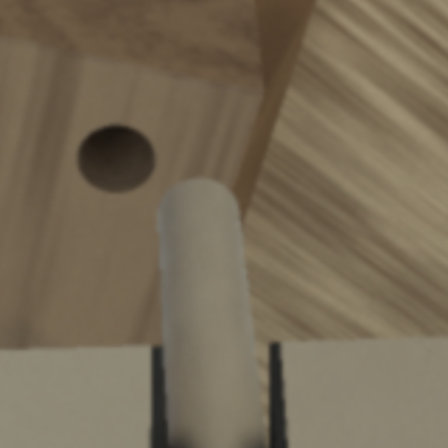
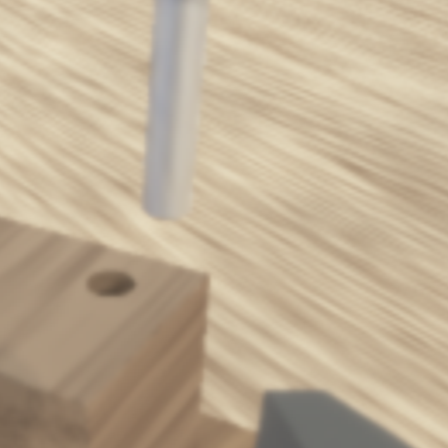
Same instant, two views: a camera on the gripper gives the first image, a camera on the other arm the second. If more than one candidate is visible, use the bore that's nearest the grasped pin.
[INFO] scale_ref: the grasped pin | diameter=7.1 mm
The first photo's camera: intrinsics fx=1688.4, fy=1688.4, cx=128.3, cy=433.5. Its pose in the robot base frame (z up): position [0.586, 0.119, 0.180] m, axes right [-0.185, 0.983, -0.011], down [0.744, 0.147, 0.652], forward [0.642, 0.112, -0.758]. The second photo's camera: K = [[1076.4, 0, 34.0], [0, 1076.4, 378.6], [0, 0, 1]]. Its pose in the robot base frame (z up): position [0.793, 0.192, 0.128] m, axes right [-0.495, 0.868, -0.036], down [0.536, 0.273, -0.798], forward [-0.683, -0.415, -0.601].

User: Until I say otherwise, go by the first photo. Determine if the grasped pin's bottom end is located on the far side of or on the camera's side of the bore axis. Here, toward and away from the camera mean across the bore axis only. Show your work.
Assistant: The first photo: tip at (198, 210), bore at (116, 159)
The second photo: tip at (165, 212), bore at (110, 283)
Let g be the gap along the axis, d the offset away from the first photo's camera, and s the offset to the right in the first photo
s ≈ 7.5 mm
In the first photo it looks 4.2 mm out along the axis: 0.52 g + 0.85 d - 0.04 s = 4.2
In the second photo it looks 10.1 mm out along the axis: 0.85 g - 0.51 d - 0.14 s = 10.1
Solving: g = 11.9 mm, d = -2.0 mm
Answer: camera's side
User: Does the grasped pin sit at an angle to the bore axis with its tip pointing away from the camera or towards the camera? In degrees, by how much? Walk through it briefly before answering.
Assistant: Tip at (198, 210)
30 mm back along its center line: (213, 405)
If it were straight, that would be at (206, 430)
The difference has a component of 24.2 px towards the camera
At about 10.24 px/mm, that's 24.2 / 10.24 = 2.4 mm
Its back end leans asin(2.4 / 30) = 5° that way, so its tip points away from the camera
Answer: away, 5°
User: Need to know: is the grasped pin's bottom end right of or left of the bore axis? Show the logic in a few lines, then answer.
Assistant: Tip at (198, 210), bore at (116, 159)
Gap along the axis ≈ 11.9 mm
Pushed straight in, it lands at (195, 140)
Its miss has a component of 79.5 px right
Scale that way ≈ 10.6 px/mm
Offset = 79.5 / 10.6 = 7.5 mm
Answer: right
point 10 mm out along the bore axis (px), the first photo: (114, 218)
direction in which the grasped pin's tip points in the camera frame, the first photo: [0.00, -0.59, 0.81]
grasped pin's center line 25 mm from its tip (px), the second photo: (179, 35)
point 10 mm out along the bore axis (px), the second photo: (110, 224)
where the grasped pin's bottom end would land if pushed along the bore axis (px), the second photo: (162, 283)
